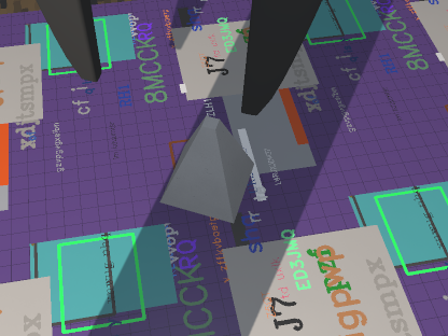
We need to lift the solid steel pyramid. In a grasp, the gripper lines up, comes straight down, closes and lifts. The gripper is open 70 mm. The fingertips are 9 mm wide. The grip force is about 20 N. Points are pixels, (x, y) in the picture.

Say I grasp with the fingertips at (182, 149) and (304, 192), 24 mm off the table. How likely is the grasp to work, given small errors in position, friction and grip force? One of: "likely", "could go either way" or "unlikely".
could go either way
